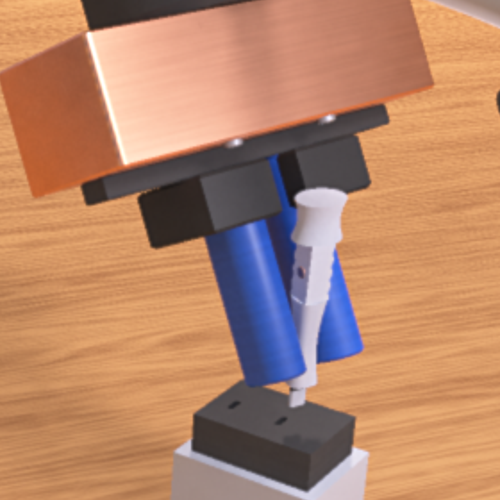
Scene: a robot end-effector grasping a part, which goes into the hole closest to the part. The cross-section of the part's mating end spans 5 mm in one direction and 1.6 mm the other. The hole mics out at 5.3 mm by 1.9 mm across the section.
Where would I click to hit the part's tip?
(296, 404)

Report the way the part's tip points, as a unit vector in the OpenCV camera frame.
[-0.03, 0.88, 0.47]

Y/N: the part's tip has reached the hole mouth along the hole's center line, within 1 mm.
No

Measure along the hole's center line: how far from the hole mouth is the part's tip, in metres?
0.0056 m

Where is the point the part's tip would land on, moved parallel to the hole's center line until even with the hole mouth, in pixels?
(294, 422)

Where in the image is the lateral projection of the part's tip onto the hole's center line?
(282, 402)

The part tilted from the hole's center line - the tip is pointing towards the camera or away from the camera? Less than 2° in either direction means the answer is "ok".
Away

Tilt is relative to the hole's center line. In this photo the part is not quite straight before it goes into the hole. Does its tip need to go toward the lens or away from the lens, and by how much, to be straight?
Toward the lens, 4°

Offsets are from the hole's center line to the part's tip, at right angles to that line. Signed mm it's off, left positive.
-3.6 mm

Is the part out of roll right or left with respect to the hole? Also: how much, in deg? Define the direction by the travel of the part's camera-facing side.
Hard to tell from this view: somewhere between 44° left and 1° right. A closer look or another angle would help.

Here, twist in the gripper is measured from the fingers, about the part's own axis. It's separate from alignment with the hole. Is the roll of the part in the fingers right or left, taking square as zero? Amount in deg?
Can't tell exactly from this view: somewhere between 24° left and 21° right. A closer look or another angle would help.

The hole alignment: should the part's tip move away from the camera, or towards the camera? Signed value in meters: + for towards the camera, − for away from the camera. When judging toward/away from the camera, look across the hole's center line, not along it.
-0.0003

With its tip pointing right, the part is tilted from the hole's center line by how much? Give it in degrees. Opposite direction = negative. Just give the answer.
-1
